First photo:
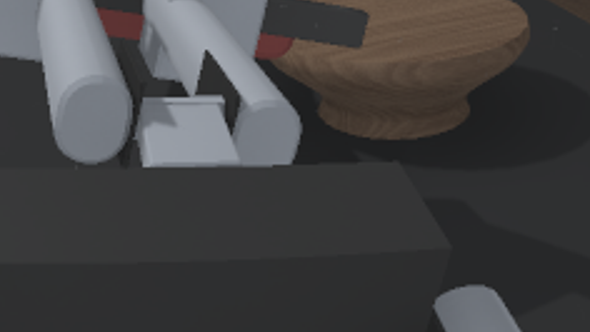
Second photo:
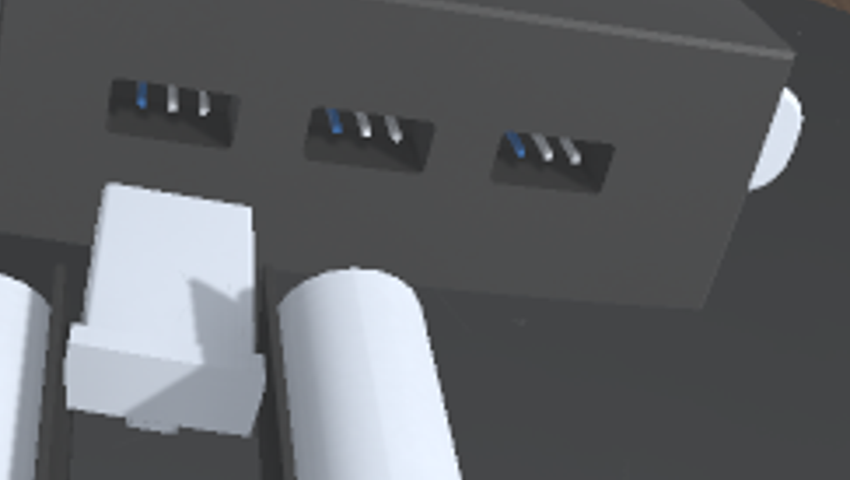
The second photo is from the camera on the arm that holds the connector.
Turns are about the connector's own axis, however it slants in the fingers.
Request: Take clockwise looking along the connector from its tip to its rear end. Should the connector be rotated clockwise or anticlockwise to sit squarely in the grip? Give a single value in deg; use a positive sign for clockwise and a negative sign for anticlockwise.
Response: 11
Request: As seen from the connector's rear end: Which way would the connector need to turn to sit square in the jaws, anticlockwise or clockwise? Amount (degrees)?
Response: 11° anticlockwise
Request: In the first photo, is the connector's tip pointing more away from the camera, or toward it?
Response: Toward
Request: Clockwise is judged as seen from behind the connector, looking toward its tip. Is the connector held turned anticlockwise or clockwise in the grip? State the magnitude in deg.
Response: 11° clockwise
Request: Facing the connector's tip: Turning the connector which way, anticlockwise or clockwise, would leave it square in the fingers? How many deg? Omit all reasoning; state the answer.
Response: 11° clockwise
